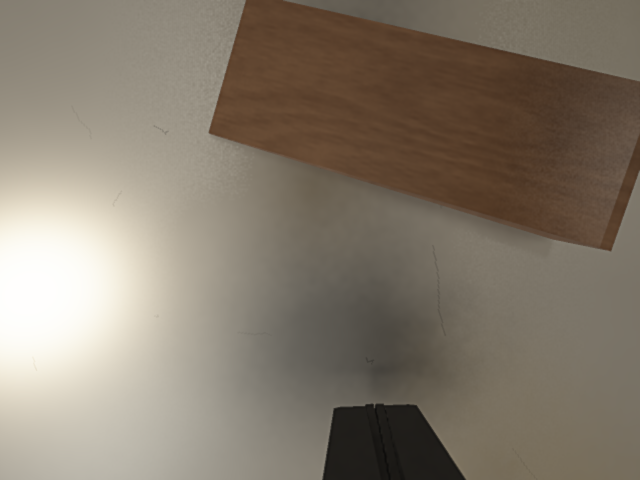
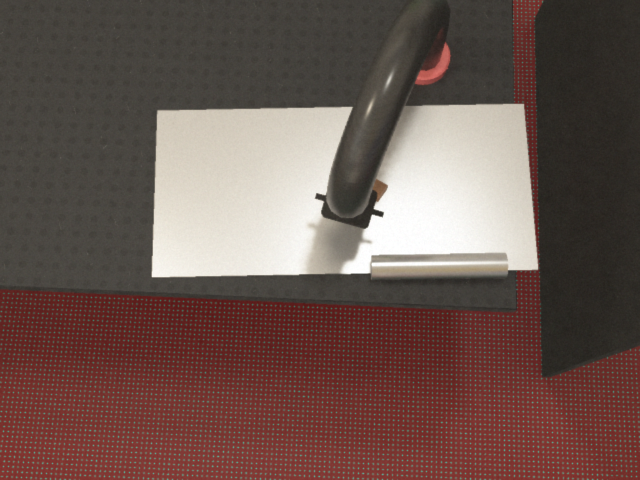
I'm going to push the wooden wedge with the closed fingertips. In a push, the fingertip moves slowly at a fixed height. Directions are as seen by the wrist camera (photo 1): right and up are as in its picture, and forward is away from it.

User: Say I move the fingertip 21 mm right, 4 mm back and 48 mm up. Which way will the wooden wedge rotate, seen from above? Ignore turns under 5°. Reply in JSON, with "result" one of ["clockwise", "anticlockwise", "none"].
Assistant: {"result": "anticlockwise"}

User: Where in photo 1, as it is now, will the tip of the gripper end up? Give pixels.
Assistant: (500, 149)
